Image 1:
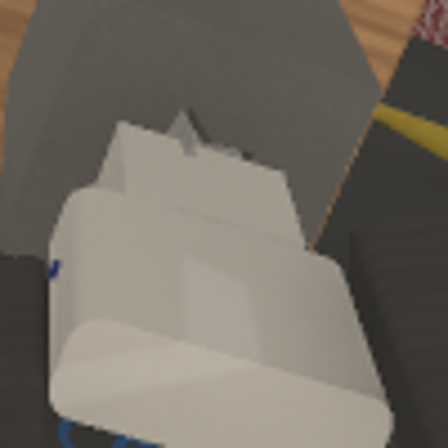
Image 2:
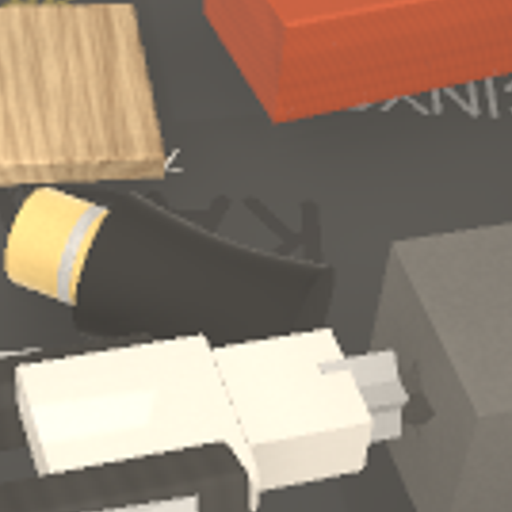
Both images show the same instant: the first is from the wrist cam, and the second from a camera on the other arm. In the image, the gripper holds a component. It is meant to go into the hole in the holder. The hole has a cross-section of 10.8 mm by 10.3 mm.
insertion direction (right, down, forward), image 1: [-0.07, -0.39, 0.92]
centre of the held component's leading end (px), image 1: (179, 165)
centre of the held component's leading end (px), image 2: (393, 390)
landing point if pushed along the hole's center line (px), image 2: (412, 386)
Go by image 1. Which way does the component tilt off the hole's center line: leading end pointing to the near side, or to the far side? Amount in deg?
0 degrees
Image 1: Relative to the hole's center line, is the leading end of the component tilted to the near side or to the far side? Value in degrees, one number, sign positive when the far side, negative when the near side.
0
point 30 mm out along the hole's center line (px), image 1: (220, 345)
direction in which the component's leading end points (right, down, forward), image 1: [-0.07, -0.39, 0.92]
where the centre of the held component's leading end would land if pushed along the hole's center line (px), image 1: (177, 155)
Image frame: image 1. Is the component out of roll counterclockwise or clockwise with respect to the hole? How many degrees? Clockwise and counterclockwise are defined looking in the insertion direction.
counterclockwise, 1 degree
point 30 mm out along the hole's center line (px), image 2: (144, 453)
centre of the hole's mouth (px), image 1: (187, 171)
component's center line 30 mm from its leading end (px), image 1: (211, 343)
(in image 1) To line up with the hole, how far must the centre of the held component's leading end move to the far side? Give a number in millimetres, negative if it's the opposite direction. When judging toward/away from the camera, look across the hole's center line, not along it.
1.6
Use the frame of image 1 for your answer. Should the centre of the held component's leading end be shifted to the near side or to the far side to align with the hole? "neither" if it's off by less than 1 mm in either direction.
far side
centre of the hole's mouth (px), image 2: (414, 401)
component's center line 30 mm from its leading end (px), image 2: (120, 441)
